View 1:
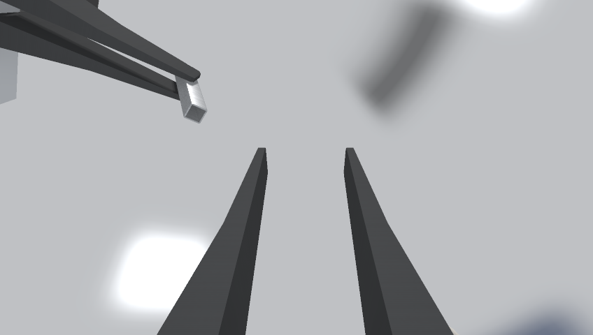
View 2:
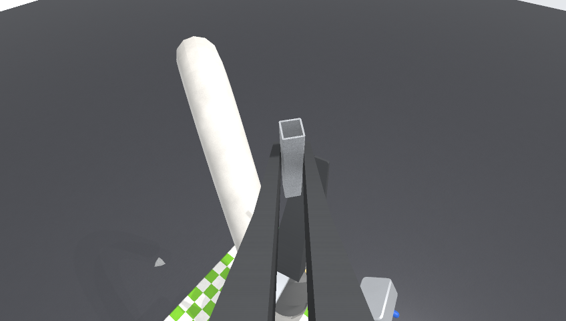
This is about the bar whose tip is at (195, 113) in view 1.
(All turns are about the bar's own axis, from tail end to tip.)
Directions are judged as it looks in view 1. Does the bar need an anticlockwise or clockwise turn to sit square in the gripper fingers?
Anticlockwise
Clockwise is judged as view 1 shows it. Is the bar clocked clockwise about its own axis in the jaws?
Yes
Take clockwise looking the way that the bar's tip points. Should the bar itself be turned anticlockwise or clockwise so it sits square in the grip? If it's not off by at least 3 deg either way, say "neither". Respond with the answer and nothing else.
Clockwise
